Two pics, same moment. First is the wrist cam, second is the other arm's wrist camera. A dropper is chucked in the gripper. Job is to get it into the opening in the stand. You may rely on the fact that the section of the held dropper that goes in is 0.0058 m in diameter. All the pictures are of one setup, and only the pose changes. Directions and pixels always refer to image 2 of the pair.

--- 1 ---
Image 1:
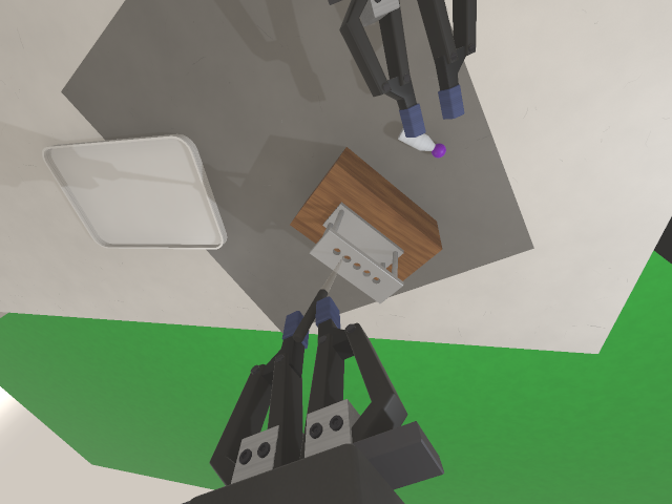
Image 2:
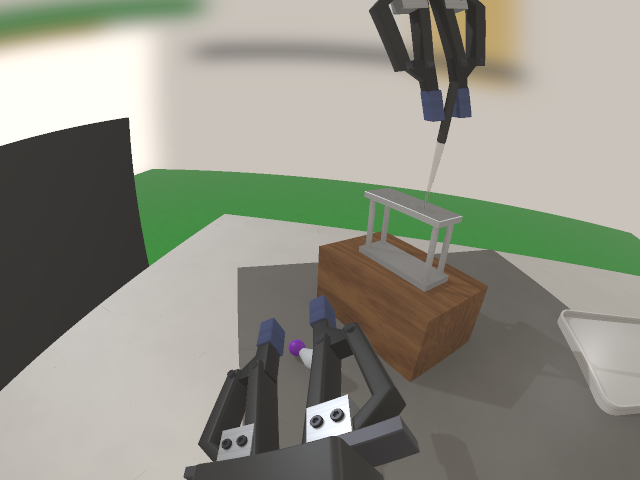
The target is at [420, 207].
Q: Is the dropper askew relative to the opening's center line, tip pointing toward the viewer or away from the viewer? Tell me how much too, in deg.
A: 3° away
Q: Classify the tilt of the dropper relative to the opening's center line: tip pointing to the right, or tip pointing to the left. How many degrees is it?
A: 6° left
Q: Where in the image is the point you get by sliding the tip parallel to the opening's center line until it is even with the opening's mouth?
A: [423, 209]
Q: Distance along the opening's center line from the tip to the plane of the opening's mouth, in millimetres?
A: 0 mm

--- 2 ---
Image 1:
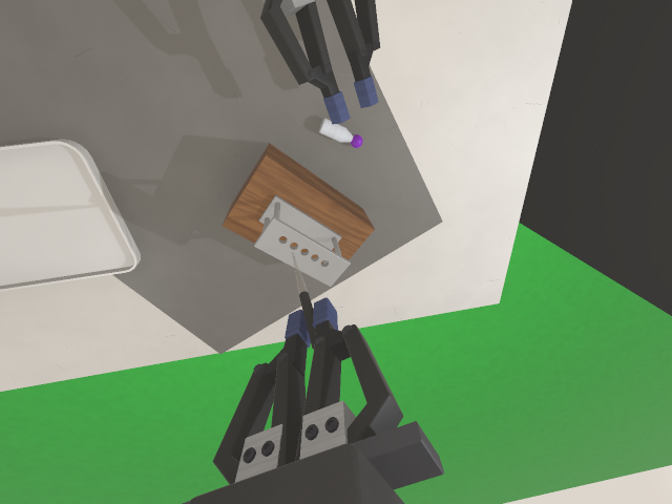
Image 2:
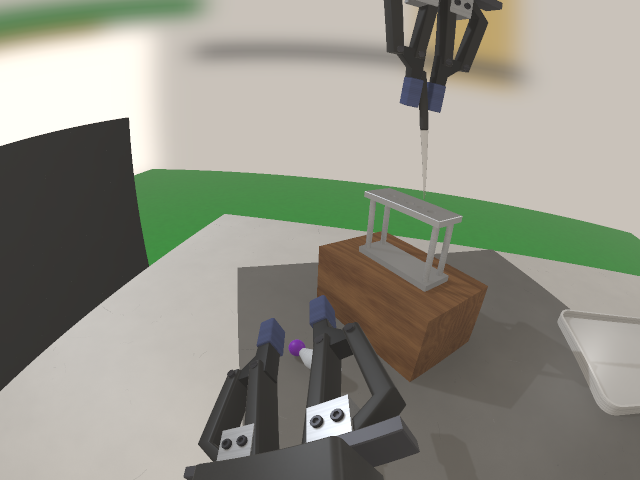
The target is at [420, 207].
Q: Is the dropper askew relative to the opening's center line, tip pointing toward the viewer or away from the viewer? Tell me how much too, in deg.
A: 5° toward
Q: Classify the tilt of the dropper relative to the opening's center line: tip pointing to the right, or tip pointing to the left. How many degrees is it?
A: 7° right
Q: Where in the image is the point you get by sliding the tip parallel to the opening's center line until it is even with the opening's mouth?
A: [422, 207]
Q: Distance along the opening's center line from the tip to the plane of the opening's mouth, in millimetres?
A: 6 mm

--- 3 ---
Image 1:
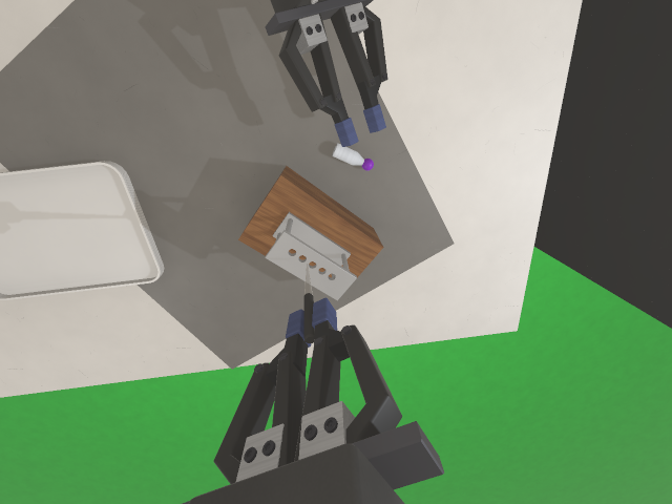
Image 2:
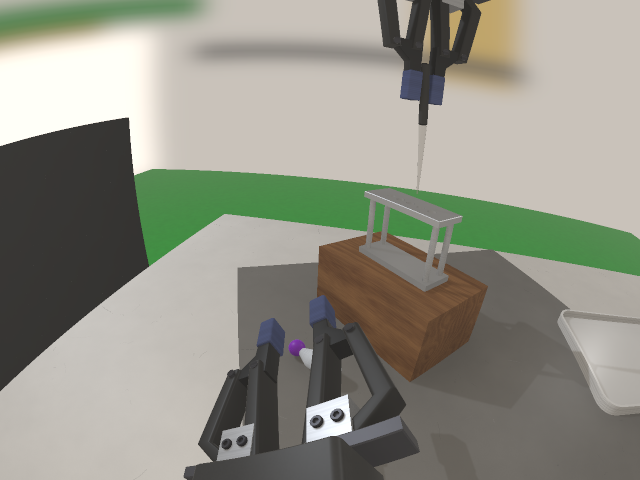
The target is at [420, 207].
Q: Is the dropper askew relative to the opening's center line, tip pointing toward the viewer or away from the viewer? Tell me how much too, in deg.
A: 1° away
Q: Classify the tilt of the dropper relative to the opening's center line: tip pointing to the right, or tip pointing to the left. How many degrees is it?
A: 2° right
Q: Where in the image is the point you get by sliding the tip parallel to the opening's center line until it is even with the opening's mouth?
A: [415, 206]
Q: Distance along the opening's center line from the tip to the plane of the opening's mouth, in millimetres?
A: 10 mm

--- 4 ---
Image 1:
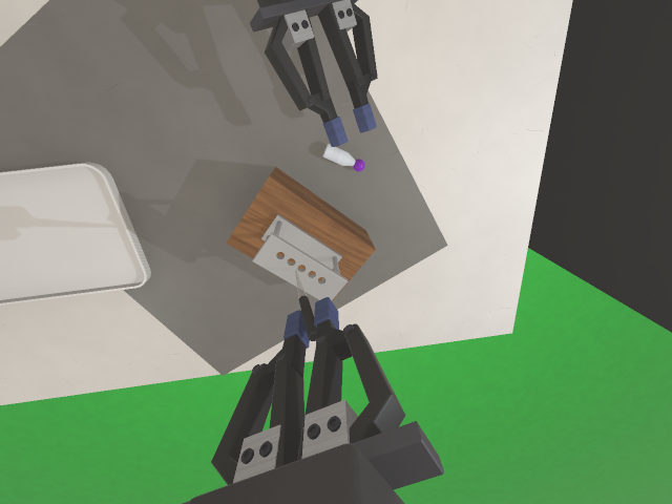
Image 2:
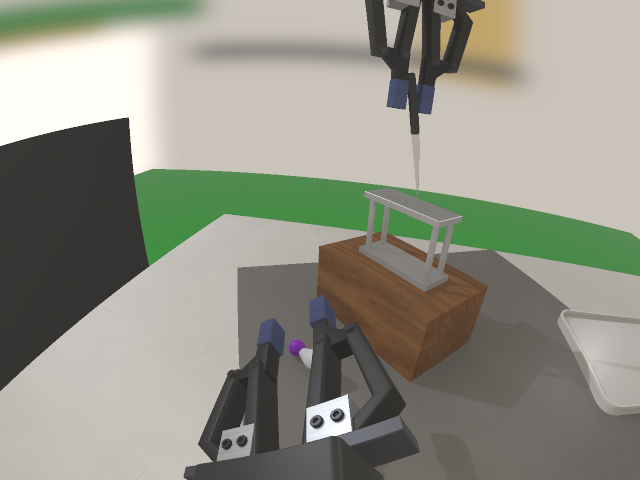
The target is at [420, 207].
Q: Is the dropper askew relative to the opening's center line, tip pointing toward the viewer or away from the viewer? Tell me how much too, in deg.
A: 5° away
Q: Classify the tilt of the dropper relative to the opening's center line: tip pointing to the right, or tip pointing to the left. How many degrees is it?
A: 9° right
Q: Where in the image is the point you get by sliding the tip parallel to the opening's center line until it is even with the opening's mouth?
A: [416, 204]
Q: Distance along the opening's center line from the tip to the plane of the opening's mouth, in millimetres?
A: 3 mm

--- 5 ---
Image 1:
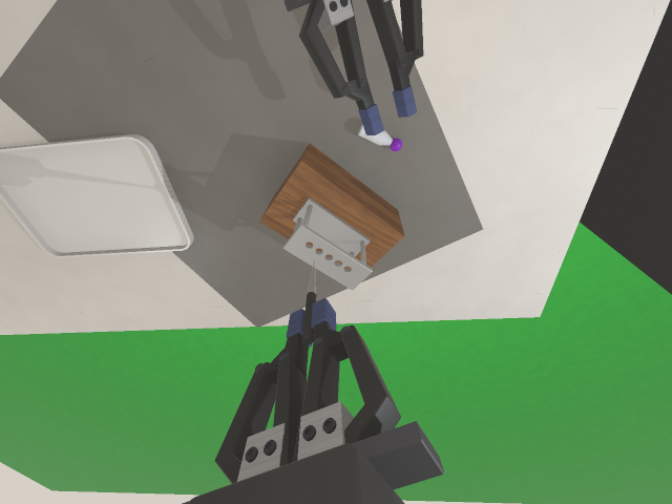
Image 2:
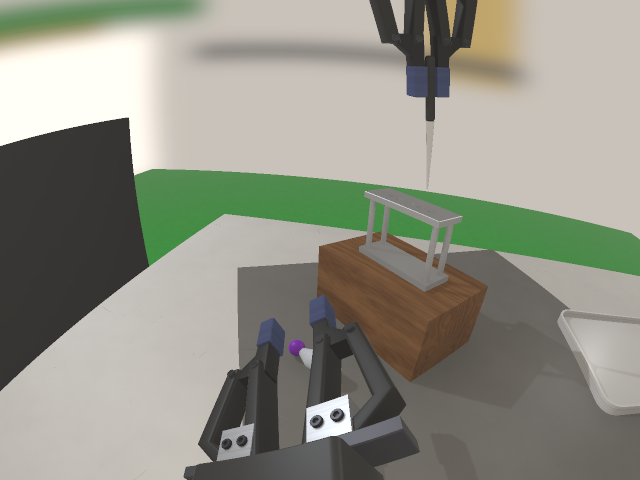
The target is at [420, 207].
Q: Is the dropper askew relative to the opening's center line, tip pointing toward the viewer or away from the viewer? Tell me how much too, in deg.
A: 9° away
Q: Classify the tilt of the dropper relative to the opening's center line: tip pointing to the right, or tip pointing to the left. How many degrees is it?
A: 4° right
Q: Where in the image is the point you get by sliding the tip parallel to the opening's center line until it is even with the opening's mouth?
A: [424, 208]
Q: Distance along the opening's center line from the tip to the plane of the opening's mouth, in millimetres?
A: 14 mm

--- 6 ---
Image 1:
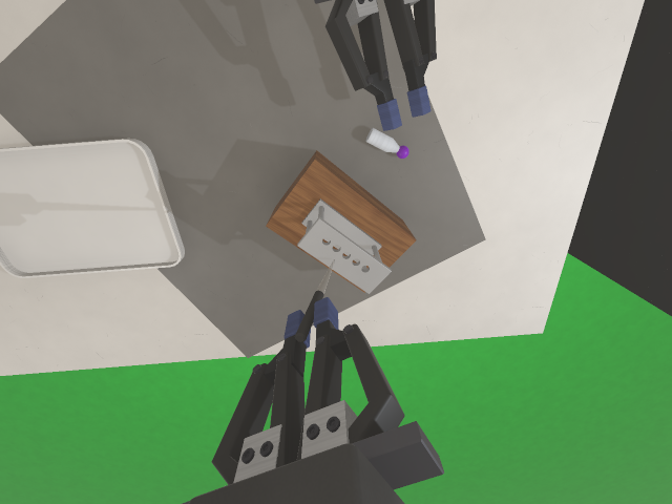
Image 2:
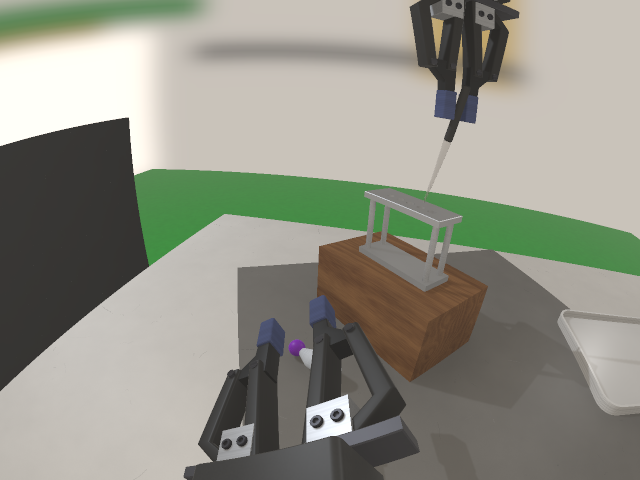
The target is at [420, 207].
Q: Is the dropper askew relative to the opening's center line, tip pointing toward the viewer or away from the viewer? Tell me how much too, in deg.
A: 0°
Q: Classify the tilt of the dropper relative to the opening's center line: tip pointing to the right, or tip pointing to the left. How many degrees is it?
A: 13° left
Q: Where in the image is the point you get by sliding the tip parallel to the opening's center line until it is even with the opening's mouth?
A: [423, 204]
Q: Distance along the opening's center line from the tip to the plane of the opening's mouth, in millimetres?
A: 2 mm
